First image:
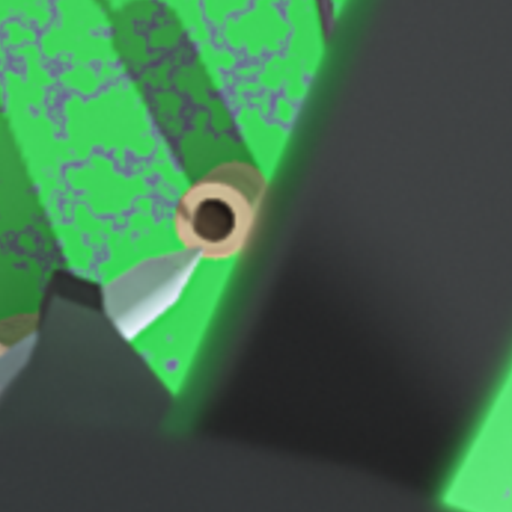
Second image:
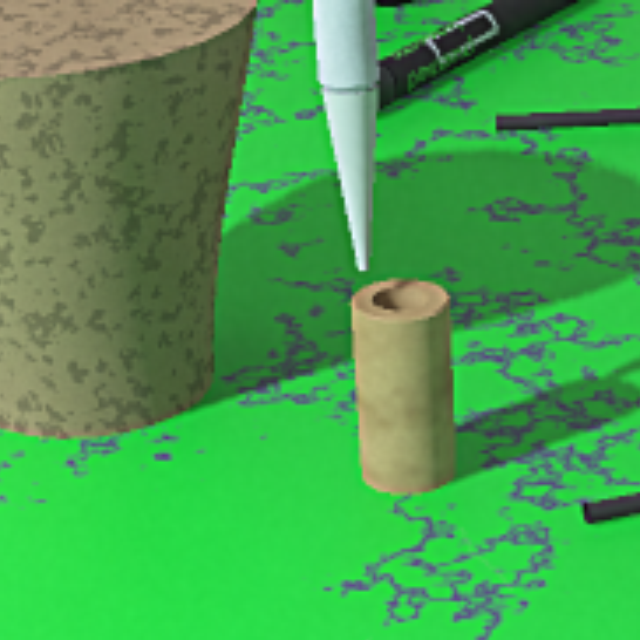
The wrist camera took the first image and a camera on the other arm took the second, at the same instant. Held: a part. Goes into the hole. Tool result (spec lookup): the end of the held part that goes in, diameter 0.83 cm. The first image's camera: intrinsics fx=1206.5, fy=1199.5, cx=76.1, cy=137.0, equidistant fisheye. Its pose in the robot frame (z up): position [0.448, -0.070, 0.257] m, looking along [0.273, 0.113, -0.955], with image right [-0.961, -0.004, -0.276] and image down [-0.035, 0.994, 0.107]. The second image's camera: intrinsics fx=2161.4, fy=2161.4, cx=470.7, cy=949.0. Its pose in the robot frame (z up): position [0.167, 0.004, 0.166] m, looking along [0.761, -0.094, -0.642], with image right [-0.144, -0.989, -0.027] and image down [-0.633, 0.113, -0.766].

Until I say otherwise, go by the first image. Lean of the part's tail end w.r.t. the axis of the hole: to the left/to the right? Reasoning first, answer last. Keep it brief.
Tip at (199, 250)
30 mm back along its center line: (151, 285)
If it were straight, that would be at (167, 285)
The difference has a component of 15.6 px to the left
At about 5.83 px/mm, that's 15.6 / 5.83 = 2.7 mm
Its tail end leans asin(2.7 / 30) = 5° that way, so its tip points to the right
Final answer: left
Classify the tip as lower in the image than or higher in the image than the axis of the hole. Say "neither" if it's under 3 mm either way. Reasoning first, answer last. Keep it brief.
Tip at (199, 250), hole at (213, 220)
Gap along the axis ≈ 4.4 mm
Pushed straight in, it lands at (203, 245)
Its miss has a component of 26.0 px toward the bottom of the picture
Scale that way ≈ 5.02 px/mm
Offset = 26.0 / 5.02 = 5.2 mm
Final answer: lower
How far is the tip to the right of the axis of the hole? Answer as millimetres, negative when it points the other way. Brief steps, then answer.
Tip at (199, 250), hole at (213, 220)
Gap along the axis ≈ 4.4 mm
Pushed straight in, it lands at (203, 245)
Its miss has a component of 9.4 px to the left
Scale that way ≈ 5.07 px/mm
Offset = 9.4 / 5.07 = 1.9 mm
Final answer: -1.9
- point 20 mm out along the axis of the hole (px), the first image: (194, 239)
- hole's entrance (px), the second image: (400, 298)
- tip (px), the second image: (364, 268)
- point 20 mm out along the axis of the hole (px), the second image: (393, 169)
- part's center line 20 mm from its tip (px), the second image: (353, 133)
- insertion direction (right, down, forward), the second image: [0.03, 0.77, 0.64]
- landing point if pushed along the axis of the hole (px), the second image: (365, 296)
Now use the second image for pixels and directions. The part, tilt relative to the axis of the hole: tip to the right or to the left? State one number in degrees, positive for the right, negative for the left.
+1
